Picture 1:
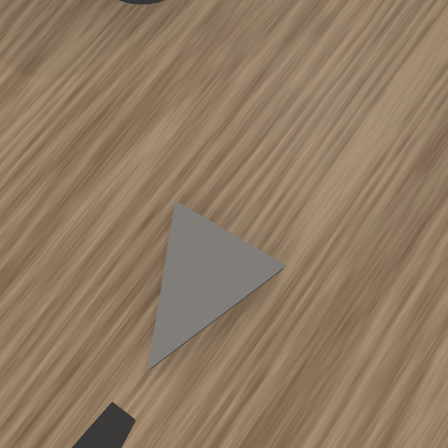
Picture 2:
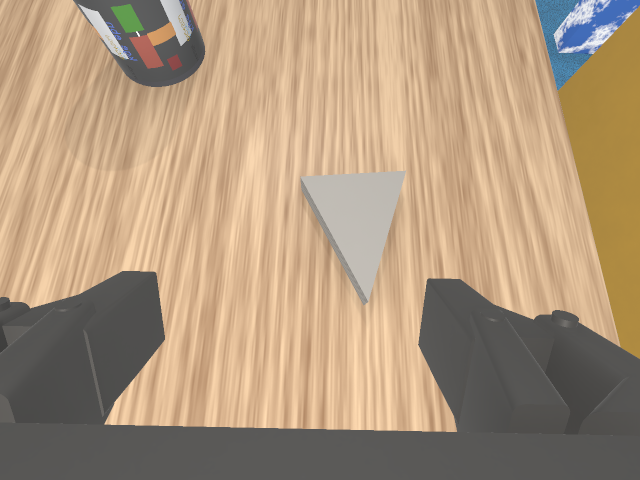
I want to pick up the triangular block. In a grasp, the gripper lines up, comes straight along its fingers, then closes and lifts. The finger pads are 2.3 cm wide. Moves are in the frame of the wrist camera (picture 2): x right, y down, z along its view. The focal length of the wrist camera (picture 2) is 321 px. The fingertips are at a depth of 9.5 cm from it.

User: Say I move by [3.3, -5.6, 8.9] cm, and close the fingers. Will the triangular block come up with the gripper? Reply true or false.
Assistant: false

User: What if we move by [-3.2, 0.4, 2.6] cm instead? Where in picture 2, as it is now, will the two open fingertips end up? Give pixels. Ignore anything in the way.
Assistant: [109, 302] and [314, 307]

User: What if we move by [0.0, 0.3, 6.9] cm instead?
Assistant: [228, 285] and [379, 289]
